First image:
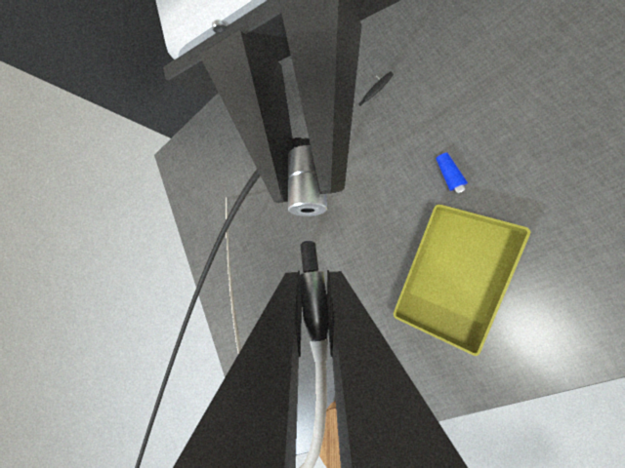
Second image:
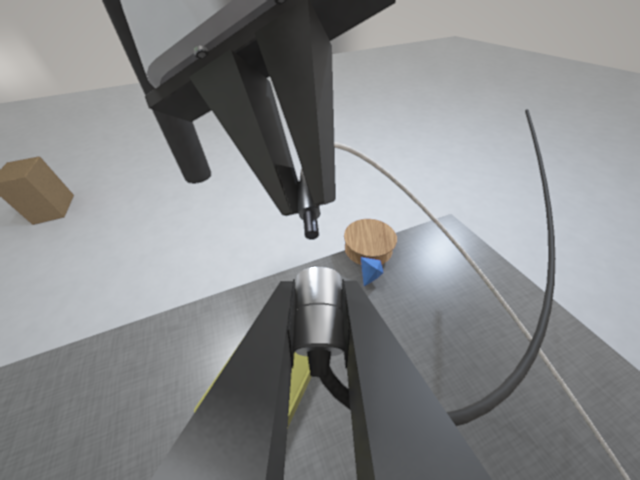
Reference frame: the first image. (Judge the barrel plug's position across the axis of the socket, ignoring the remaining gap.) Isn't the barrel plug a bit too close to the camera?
Yes

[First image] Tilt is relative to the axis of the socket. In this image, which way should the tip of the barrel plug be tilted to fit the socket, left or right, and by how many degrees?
Right, 5 degrees
